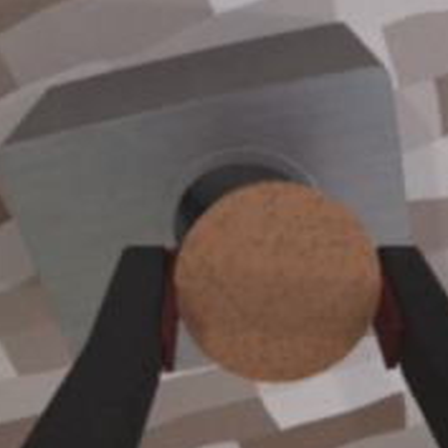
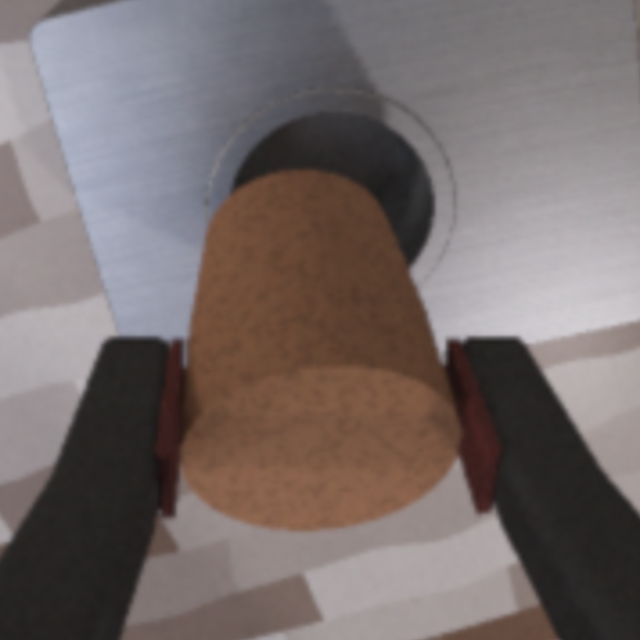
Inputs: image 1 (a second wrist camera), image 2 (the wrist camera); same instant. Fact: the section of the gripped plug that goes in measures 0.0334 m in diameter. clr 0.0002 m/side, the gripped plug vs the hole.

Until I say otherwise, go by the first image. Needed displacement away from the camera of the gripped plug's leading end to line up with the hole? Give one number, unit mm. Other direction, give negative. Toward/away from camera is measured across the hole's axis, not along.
0
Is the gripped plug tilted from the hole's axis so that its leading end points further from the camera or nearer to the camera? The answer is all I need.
Further
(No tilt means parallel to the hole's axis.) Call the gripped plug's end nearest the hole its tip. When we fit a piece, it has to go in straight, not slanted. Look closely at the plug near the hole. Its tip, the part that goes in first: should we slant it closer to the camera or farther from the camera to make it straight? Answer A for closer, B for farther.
A
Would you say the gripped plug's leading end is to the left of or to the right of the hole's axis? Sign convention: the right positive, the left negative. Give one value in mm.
+6
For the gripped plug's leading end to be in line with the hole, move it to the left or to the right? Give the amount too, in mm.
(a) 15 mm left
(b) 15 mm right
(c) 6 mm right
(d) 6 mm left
d
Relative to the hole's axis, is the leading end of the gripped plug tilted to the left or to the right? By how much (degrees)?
1° right
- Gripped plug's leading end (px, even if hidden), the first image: [271, 244]
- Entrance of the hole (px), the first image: [243, 227]
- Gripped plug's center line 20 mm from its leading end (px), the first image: [274, 262]
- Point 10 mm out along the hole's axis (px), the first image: [244, 248]
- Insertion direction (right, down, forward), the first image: [0.00, -0.45, 0.89]
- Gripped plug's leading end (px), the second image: [297, 243]
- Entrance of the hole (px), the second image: [332, 212]
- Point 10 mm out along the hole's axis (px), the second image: [337, 236]
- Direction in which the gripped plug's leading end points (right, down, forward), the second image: [-0.04, -0.71, 0.70]
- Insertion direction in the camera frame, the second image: [0.00, -0.45, 0.89]
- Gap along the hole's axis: 10 mm
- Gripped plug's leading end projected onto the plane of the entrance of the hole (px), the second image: [294, 217]
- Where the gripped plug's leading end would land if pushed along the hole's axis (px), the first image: [269, 224]
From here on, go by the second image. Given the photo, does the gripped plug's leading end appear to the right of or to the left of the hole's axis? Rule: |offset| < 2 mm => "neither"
Left
